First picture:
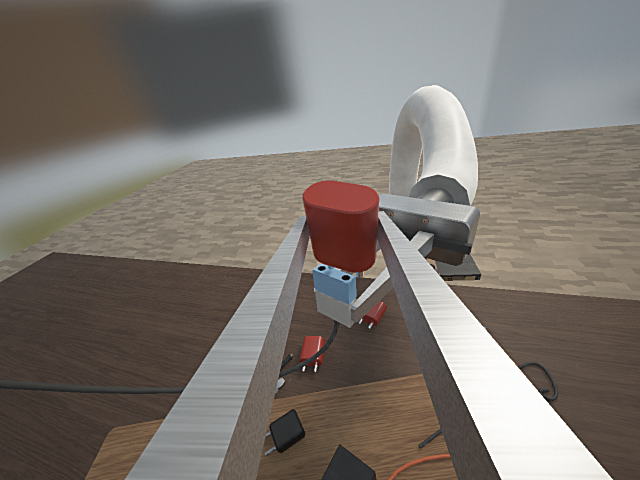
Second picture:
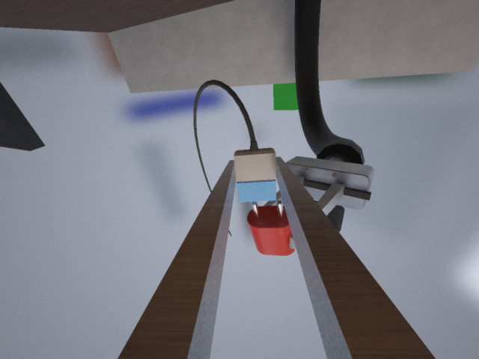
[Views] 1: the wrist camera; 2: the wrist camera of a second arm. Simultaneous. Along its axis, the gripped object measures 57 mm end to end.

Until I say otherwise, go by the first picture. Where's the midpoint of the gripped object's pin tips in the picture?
[345, 271]

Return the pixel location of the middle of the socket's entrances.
[333, 272]

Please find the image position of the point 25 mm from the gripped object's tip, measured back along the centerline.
[343, 242]

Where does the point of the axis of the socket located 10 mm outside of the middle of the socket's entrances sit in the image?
[332, 259]

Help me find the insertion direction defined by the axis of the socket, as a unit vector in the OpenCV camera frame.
[0.09, 0.87, 0.49]

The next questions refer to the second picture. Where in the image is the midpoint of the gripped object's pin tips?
[266, 202]

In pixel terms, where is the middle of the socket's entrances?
[257, 198]

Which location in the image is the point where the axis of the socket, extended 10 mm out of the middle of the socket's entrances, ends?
[257, 209]

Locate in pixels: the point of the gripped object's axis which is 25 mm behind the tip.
[270, 223]

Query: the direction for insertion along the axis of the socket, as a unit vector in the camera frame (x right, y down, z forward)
[-0.09, -0.89, -0.44]

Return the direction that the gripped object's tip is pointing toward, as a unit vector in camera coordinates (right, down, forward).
[-0.24, -0.76, -0.61]

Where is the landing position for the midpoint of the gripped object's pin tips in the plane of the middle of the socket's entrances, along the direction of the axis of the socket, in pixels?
[266, 200]

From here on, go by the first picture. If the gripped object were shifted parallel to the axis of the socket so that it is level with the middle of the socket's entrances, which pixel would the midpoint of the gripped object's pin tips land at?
[345, 273]

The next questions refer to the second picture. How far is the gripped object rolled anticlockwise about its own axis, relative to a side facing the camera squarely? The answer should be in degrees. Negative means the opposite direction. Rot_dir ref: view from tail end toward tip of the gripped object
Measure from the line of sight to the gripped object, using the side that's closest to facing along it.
14

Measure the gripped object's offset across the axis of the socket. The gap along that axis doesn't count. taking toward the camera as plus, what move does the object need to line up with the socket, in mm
-3 mm

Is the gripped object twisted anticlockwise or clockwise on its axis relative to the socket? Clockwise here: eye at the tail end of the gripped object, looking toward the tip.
Anticlockwise

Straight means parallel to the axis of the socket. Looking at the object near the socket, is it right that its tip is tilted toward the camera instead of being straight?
Yes

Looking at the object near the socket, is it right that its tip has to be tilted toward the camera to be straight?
No

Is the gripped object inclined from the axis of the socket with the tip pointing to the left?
Yes

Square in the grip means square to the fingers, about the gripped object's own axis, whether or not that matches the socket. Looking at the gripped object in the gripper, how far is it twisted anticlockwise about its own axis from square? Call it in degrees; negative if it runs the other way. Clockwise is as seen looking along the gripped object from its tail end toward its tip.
-25

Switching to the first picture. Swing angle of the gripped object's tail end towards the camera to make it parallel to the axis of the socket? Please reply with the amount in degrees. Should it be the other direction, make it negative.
-15

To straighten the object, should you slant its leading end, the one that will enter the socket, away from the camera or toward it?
toward
